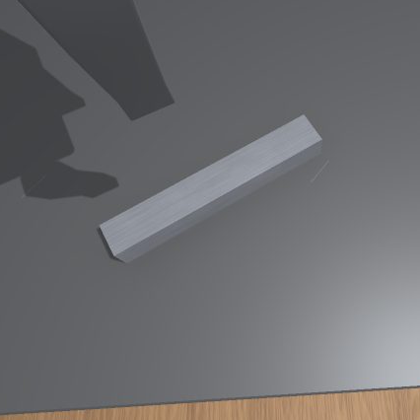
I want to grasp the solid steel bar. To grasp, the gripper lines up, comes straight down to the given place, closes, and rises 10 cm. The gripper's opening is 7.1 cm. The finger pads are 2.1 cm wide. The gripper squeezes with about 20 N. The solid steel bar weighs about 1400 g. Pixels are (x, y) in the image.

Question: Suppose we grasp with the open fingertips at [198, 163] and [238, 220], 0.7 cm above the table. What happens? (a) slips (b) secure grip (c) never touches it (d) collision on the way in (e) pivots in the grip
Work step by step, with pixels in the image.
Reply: Way in: clear.
The fingers overlap it by 2.0 cm from their tips.
Width at the pads: 3.2 cm
Once gripped, the pads press on it head-on.
Weight: about 1400 g
Center of mass: [218, 186], 0.2 cm horizontally from the middle of where it's gripped
The pads can hold that.
Answer: b
